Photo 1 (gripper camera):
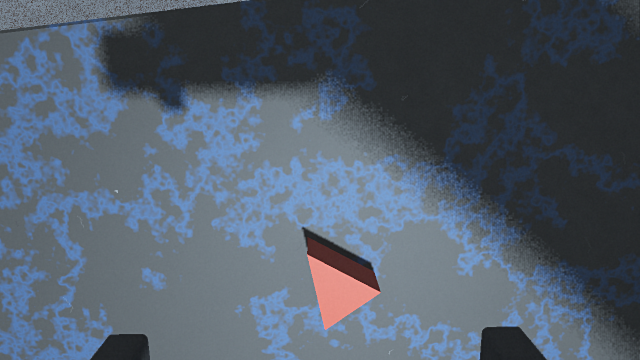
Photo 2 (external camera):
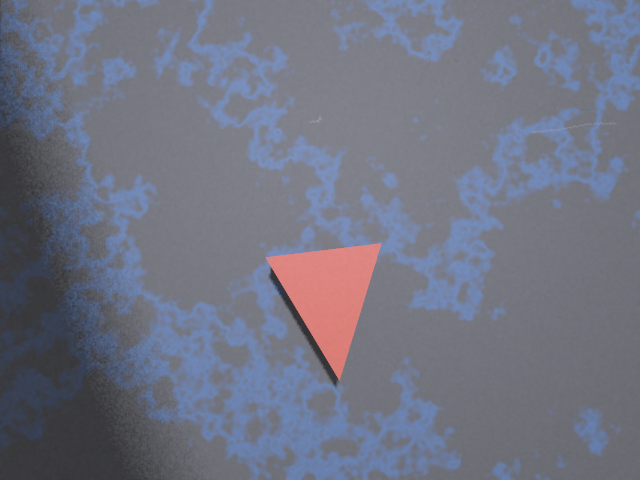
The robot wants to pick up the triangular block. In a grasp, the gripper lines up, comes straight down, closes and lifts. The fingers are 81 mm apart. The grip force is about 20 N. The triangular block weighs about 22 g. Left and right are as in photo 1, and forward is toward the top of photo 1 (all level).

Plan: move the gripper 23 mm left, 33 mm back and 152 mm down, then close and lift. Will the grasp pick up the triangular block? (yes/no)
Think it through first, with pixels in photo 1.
Open fingertips: (205, 250) and (343, 247)
Their height above the table: 13 mm
Way in: clear.
The fingers overlap it by 15 mm from their tips.
They only catch its edge, so the first finger pushes it aside.
Answer: no

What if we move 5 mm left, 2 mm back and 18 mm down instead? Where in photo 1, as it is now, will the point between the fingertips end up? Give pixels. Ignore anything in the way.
(296, 321)

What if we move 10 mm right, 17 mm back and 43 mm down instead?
(343, 323)

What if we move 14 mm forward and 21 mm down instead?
(315, 265)

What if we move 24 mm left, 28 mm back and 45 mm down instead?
(246, 348)

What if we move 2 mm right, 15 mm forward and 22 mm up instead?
(325, 350)
